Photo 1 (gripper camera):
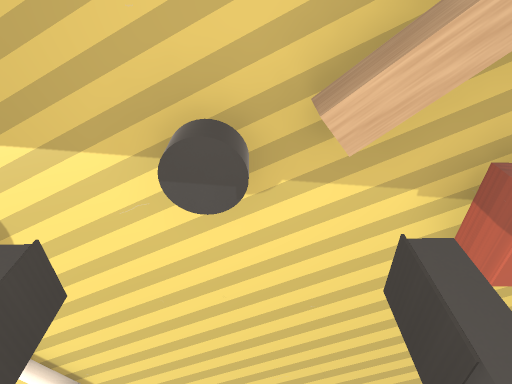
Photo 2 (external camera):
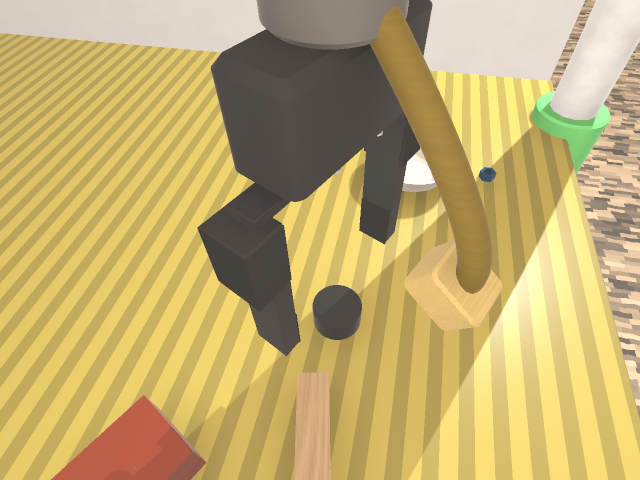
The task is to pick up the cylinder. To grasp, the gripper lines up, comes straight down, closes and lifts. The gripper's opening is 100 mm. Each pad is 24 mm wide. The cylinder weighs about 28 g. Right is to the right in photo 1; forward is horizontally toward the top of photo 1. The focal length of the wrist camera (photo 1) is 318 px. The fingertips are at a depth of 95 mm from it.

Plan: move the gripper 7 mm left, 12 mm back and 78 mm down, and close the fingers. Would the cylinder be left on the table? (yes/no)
no
